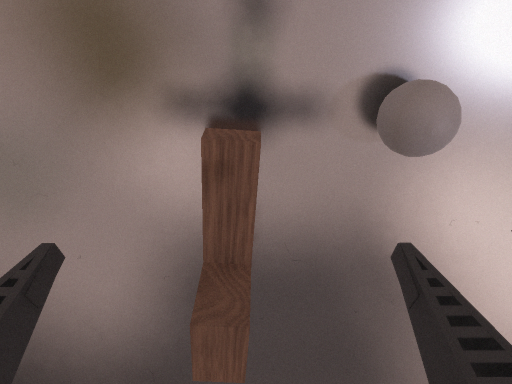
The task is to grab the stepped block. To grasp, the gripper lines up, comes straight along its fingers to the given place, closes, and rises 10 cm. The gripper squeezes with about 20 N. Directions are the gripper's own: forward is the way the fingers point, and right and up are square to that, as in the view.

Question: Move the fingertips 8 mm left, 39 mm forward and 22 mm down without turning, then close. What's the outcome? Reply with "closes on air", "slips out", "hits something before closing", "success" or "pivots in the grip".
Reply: closes on air
